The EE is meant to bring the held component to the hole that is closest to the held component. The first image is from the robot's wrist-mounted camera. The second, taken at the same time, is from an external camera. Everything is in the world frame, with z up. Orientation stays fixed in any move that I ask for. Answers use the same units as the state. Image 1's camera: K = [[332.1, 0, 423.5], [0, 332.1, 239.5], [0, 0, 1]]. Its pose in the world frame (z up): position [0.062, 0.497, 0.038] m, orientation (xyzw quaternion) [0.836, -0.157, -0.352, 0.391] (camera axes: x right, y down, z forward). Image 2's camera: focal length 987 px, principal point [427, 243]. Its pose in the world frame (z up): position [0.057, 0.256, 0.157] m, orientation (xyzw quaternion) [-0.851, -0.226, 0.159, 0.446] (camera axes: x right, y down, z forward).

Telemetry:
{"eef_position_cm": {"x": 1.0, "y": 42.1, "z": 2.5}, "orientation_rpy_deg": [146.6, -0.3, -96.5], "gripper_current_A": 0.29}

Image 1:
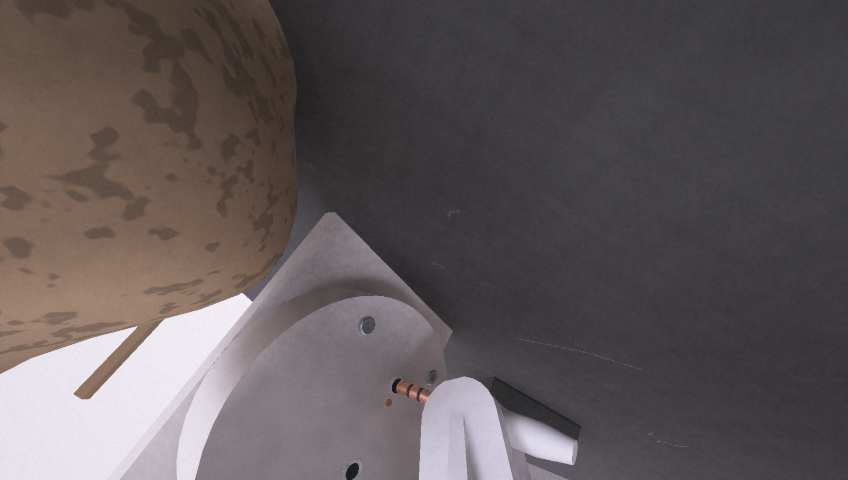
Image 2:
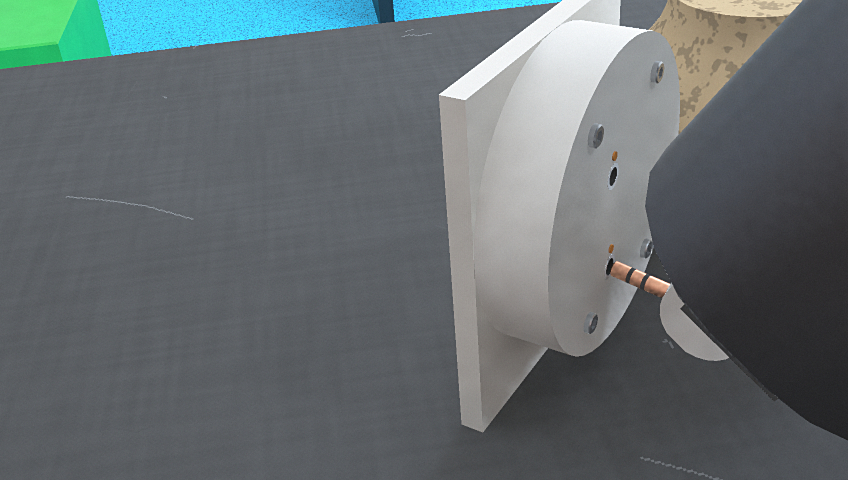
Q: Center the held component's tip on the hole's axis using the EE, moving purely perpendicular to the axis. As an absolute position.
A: {"x": 1.0, "y": 42.1, "z": 2.5}
